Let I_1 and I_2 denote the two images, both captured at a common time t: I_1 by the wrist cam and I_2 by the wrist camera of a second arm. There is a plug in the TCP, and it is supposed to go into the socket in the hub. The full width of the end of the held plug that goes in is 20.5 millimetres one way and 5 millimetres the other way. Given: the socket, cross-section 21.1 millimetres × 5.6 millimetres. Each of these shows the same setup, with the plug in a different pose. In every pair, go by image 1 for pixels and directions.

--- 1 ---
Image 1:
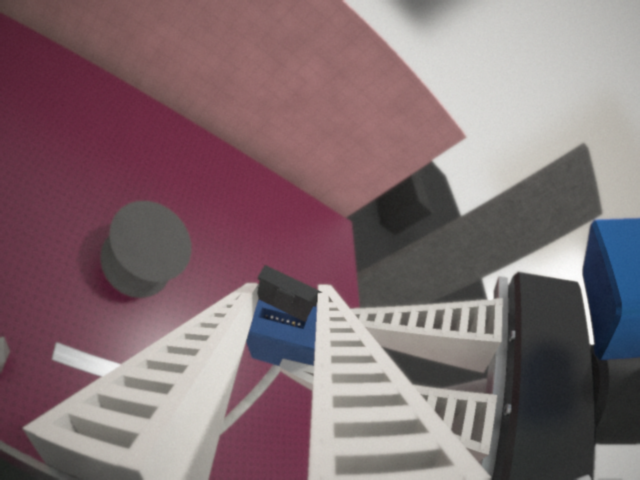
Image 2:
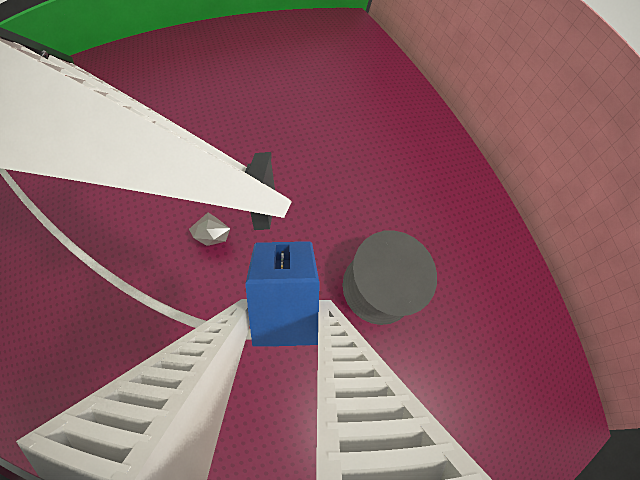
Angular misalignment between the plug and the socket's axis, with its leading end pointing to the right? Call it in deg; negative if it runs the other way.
-11.5
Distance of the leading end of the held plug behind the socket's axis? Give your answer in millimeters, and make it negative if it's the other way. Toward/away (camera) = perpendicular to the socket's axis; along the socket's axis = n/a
-6.0
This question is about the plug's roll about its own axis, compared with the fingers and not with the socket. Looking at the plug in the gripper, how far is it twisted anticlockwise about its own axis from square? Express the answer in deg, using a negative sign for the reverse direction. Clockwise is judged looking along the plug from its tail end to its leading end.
-20.3
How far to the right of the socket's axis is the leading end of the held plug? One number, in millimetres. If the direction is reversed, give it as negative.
+1.2
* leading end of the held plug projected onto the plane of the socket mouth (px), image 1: (286, 329)

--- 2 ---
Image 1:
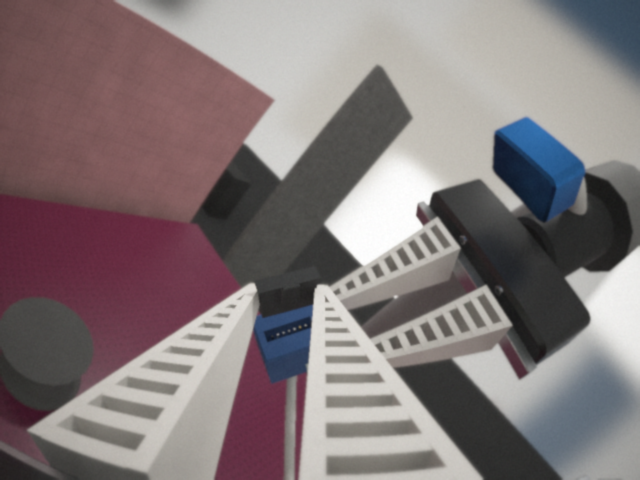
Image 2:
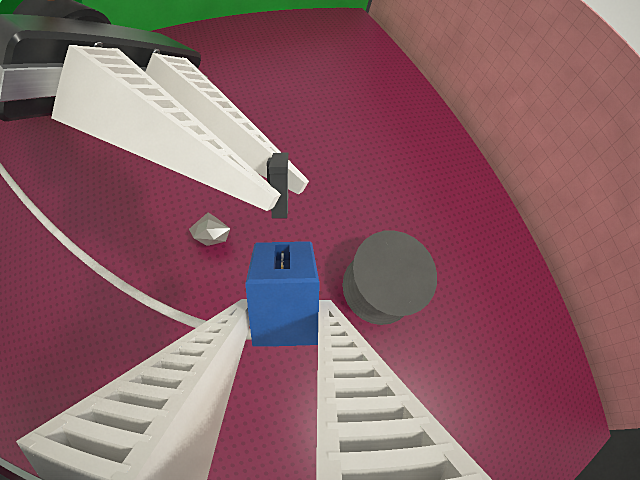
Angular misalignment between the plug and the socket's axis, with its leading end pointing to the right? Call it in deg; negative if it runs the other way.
-4.0
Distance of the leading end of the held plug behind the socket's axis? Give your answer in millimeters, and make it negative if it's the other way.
0.0
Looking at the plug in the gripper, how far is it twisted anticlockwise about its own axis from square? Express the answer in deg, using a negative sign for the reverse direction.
+23.0
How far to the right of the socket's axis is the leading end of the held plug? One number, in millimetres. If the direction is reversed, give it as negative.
0.0
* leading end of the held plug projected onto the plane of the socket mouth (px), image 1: (288, 329)
